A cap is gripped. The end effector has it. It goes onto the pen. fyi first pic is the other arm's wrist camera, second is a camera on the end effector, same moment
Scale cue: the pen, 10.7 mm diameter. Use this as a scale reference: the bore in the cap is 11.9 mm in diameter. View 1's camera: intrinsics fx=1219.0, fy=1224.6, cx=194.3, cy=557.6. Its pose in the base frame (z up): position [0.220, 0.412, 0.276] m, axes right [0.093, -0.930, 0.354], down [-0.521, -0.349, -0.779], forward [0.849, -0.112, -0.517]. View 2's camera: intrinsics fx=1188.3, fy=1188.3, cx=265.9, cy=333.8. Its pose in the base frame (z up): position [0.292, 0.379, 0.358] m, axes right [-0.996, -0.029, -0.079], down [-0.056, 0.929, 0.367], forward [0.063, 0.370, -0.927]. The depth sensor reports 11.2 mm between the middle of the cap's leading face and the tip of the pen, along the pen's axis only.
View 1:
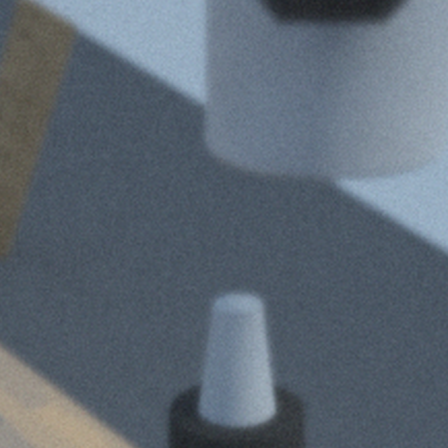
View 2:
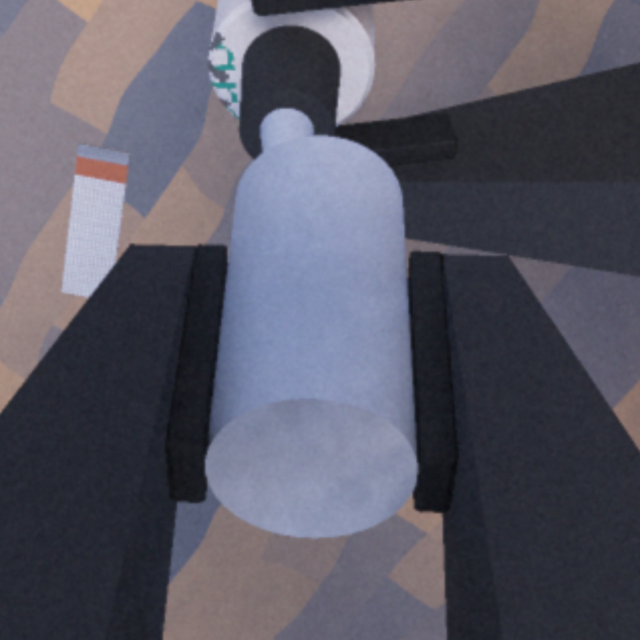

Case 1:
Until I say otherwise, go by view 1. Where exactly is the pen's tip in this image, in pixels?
(237, 302)

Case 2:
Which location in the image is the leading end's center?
(325, 146)

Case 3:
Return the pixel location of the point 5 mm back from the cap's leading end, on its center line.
(329, 56)

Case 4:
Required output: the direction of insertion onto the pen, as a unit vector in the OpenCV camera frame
[0.01, 0.84, 0.55]

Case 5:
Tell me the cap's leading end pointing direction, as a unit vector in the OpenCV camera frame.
[0.01, 0.83, 0.55]

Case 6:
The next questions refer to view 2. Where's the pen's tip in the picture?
(283, 177)

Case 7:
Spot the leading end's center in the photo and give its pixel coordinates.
(318, 204)

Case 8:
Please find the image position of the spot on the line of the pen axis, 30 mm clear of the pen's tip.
(267, 406)

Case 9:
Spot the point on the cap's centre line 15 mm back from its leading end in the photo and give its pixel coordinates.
(315, 323)

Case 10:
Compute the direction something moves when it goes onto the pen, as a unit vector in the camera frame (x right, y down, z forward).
[0.05, -0.68, 0.73]

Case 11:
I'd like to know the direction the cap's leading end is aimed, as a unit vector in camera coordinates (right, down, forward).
[0.05, -0.68, 0.73]

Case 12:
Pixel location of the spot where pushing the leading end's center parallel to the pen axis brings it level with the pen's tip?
(321, 130)

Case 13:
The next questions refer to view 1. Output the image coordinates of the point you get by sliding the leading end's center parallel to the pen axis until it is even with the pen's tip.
(317, 324)

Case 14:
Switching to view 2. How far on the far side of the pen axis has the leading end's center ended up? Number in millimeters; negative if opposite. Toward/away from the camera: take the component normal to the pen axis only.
-5.4

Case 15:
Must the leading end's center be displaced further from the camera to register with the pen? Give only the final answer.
Yes

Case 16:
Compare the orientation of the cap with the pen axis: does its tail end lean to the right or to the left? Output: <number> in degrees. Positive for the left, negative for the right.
0

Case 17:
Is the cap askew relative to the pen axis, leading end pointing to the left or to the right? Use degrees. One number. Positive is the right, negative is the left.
0

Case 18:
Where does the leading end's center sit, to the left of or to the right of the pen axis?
Right

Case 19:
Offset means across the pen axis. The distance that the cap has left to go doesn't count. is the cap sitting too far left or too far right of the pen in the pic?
too far right
